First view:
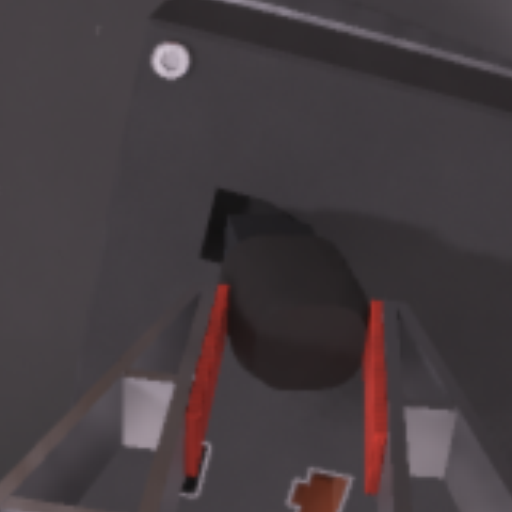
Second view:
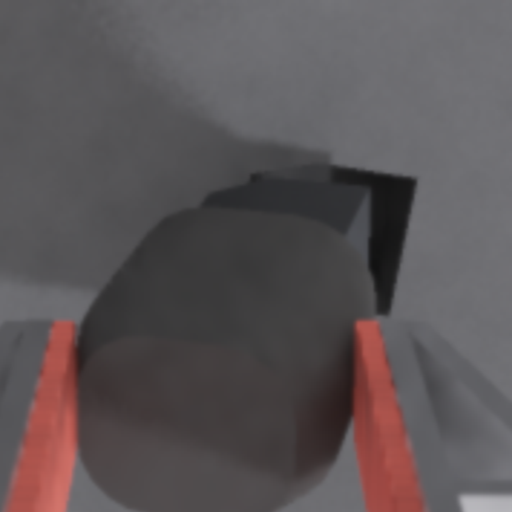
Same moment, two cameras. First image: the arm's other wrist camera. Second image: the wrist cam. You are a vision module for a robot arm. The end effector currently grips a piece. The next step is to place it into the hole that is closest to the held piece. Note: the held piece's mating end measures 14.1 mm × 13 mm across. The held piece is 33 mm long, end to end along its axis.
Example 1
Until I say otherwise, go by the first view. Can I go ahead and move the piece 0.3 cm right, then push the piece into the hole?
Not yet. That move goes the wrong way. Tilt the piece's back end 14° left, pivoting on its tip. Turn it 9° clockwise, as seen from its back end. Move the piece 0.3 cm left. Then push it straight in.
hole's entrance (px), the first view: [249, 234]
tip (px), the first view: [266, 249]
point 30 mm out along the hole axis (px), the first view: [232, 313]
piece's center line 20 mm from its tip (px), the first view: [290, 304]
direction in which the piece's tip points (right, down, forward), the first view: [-0.22, -0.32, 0.92]
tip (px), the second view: [288, 248]
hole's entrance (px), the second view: [322, 235]
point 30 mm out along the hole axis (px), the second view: [344, 400]
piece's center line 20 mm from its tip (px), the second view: [231, 348]
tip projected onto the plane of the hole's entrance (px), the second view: [287, 229]
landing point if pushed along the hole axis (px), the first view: [268, 239]
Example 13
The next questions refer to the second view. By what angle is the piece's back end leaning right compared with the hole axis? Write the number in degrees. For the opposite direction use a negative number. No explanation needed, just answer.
-14
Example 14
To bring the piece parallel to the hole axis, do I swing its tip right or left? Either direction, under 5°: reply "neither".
left
